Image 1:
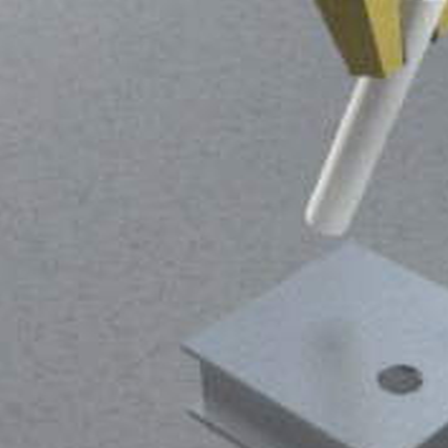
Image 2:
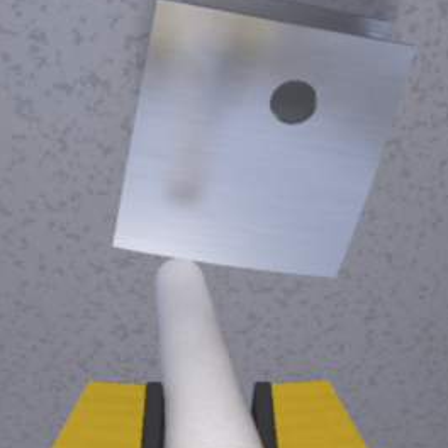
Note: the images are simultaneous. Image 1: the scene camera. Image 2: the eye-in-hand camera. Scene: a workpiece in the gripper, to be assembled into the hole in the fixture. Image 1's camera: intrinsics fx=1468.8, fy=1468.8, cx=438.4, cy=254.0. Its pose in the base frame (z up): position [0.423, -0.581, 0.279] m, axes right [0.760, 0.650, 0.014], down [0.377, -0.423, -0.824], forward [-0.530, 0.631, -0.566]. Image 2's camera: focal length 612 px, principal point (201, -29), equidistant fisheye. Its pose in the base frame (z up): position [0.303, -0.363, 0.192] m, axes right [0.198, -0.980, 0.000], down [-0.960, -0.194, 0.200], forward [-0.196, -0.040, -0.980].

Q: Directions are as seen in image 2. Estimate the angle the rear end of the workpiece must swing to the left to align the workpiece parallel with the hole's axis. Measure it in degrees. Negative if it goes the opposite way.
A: 7
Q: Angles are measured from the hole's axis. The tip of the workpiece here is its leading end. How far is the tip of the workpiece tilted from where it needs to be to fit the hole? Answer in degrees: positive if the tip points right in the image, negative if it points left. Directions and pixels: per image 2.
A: -7°
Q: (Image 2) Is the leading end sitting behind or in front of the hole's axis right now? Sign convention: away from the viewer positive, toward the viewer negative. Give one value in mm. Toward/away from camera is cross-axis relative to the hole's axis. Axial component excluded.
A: 31.7
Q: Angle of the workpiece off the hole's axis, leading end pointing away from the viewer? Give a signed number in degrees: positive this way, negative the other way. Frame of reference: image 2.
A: 23
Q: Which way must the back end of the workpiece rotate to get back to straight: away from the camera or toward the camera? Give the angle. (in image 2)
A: Away from the camera, 23°
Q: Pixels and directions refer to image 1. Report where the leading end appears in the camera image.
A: (327, 218)
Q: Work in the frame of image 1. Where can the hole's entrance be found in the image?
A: (400, 379)
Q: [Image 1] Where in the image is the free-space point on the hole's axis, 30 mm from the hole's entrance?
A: (400, 268)
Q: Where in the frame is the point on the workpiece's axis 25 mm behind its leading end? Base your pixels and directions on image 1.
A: (356, 150)
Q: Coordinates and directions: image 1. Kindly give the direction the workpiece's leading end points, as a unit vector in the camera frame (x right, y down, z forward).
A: [-0.31, 0.60, 0.74]
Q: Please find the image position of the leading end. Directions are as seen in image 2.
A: (179, 280)
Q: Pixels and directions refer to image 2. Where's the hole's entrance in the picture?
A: (293, 102)
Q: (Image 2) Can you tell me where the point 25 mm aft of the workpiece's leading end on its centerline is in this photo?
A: (187, 320)
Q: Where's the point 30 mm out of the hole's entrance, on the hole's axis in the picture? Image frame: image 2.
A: (318, 172)
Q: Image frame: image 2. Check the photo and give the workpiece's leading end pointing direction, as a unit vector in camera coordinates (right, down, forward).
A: [-0.09, 0.20, 0.97]
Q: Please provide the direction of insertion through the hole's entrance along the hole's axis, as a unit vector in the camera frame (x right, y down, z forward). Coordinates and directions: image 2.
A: [0.00, -0.20, 0.98]
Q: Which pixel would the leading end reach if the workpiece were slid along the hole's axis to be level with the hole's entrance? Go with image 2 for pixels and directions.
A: (181, 234)
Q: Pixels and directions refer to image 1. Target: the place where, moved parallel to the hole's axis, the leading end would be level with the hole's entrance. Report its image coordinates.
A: (329, 278)
